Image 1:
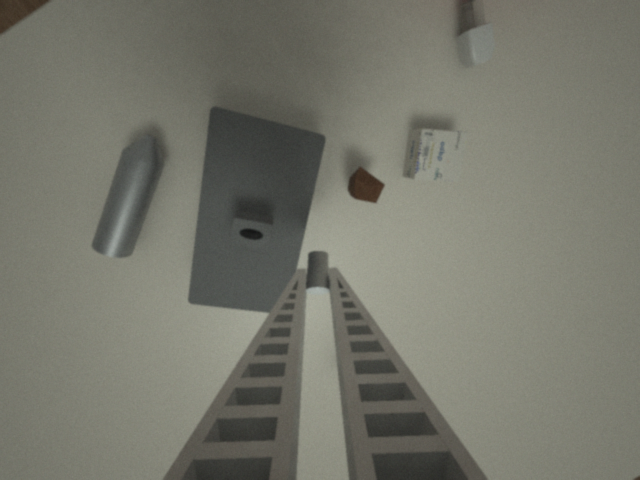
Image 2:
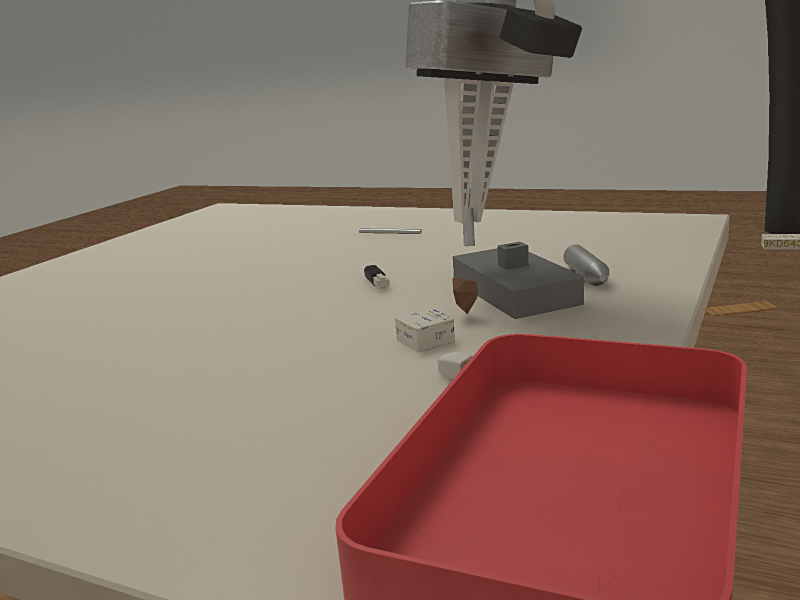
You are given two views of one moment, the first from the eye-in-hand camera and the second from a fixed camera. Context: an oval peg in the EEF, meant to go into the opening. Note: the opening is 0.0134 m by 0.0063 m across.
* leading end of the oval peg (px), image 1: [318, 254]
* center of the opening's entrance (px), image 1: [251, 234]
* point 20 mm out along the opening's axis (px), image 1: [248, 245]
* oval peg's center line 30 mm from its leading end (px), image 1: [317, 287]
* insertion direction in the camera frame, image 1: [-0.16, -0.31, 0.94]
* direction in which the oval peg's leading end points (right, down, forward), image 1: [0.00, -0.50, 0.87]
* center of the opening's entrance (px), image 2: [512, 245]
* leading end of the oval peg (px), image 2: [469, 246]
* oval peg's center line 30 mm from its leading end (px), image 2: [467, 211]
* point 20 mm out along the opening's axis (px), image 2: [511, 222]
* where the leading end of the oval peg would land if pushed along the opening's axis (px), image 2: [469, 251]
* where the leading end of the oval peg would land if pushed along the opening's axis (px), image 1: [316, 251]
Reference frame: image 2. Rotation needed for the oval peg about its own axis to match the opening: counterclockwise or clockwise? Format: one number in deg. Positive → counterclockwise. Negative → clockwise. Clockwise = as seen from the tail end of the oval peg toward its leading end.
-14.3
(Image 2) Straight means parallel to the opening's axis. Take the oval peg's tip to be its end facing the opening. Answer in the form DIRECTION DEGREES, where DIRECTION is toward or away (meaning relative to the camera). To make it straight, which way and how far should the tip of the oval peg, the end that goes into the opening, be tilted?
away 14.9
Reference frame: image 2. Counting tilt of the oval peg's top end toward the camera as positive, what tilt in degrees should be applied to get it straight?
14.9°
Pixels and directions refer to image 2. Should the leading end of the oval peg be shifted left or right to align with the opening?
right
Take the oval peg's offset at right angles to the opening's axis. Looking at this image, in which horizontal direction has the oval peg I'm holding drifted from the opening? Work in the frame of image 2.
To the left.
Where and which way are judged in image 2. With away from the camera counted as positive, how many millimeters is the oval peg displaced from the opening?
-14 mm
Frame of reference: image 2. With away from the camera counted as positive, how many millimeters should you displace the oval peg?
14 mm
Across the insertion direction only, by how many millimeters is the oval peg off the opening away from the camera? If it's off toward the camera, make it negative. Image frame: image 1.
+16 mm
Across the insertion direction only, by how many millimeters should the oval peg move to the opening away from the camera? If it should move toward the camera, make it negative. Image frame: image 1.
-16 mm
